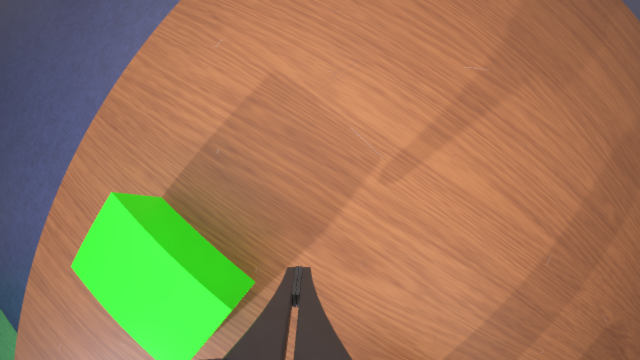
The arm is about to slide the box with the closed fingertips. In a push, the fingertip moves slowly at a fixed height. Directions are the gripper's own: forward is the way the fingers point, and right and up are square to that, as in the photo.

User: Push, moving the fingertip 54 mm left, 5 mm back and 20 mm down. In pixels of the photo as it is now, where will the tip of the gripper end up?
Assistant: (208, 301)

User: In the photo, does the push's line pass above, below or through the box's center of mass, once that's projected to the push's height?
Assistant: Below it

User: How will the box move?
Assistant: It slides, and turns clockwise by about 15° (seen from above).

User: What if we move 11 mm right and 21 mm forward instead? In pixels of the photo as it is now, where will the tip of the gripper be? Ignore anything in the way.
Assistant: (318, 256)

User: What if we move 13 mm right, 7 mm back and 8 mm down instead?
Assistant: (322, 291)
